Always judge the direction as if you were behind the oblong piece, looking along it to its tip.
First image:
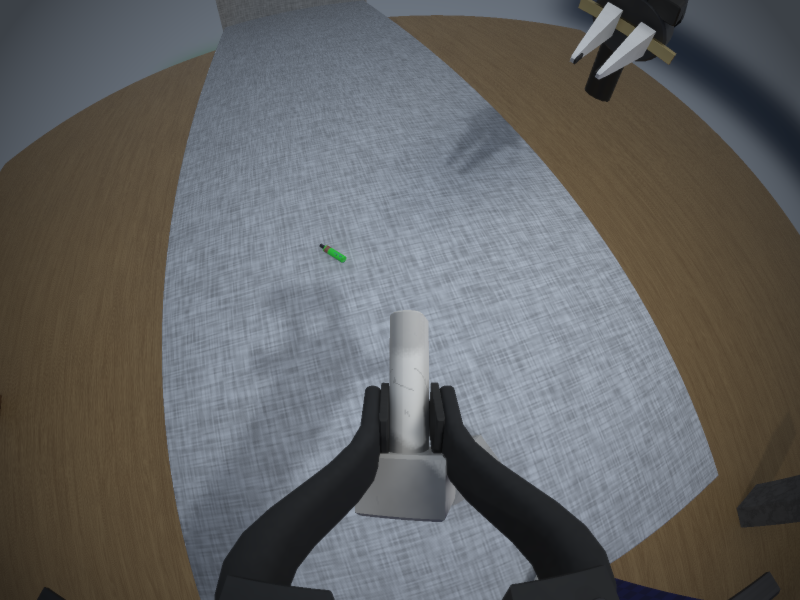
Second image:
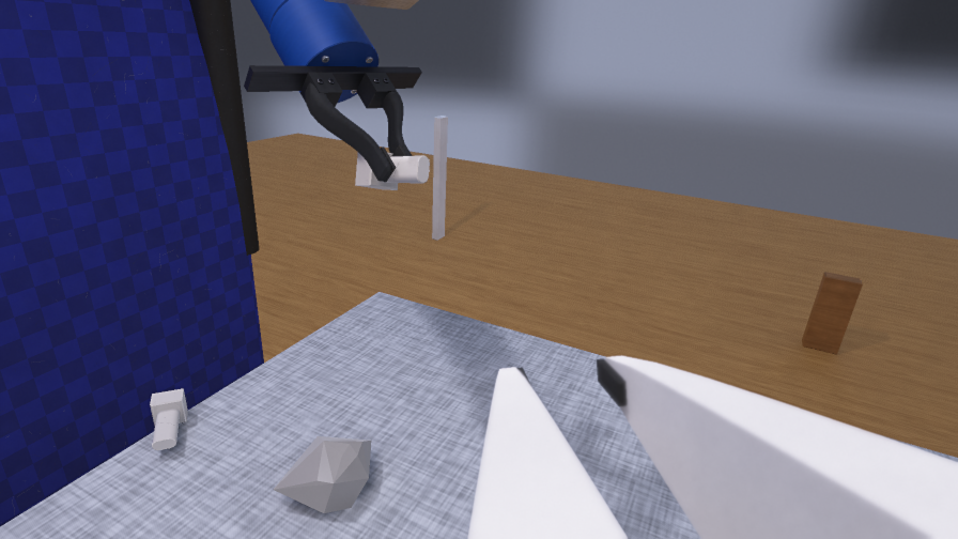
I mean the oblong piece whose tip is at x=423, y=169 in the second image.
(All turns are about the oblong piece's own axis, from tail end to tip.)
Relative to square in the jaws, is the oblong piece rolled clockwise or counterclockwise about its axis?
counterclockwise
